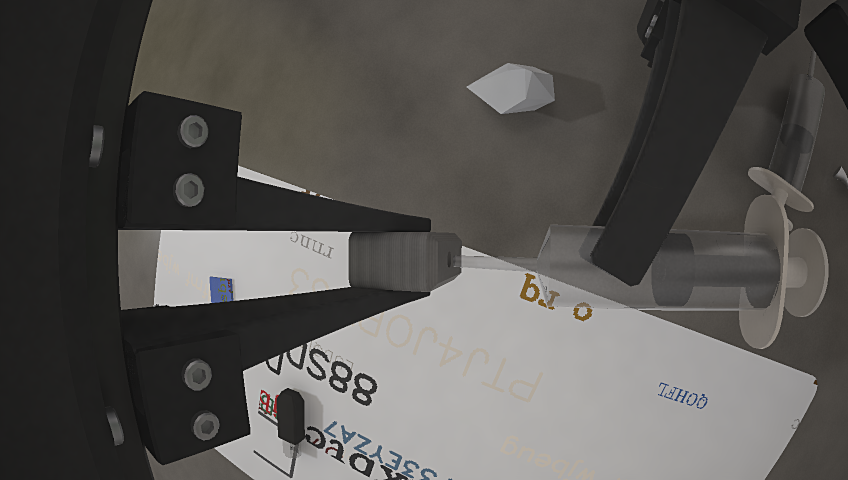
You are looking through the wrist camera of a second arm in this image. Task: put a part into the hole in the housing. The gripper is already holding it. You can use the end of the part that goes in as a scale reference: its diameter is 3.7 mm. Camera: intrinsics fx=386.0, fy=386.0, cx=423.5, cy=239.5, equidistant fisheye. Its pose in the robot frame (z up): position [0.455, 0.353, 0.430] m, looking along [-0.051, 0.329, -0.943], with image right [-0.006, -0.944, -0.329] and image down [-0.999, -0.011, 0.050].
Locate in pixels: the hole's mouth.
(449, 259)
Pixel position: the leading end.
(454, 261)
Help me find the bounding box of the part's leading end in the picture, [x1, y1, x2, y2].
[452, 255, 455, 266]
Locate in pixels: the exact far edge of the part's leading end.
(455, 261)
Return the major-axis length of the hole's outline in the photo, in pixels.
16 px
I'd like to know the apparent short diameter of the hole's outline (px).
4 px
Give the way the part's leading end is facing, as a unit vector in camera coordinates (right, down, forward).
[-0.95, -0.03, 0.30]
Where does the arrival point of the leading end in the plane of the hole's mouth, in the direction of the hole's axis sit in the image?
(444, 260)
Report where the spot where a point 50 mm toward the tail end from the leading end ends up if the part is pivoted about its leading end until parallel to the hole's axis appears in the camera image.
(645, 263)
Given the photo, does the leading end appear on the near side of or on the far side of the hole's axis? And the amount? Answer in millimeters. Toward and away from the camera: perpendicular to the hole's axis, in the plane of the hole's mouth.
near side, 6 mm
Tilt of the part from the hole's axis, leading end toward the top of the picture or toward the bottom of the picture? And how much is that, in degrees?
up, 1°
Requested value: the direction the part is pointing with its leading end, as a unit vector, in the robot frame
[0.03, 1.00, 0.03]
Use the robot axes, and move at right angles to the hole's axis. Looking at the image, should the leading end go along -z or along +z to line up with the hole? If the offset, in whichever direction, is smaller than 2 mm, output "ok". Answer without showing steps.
-z
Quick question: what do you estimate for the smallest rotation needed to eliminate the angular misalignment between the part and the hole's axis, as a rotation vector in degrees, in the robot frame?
[0, 0, 1]
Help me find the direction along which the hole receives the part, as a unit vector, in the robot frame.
[0.00, 1.00, 0.04]
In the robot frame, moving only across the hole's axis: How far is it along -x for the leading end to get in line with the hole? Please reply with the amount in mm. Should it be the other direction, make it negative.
0
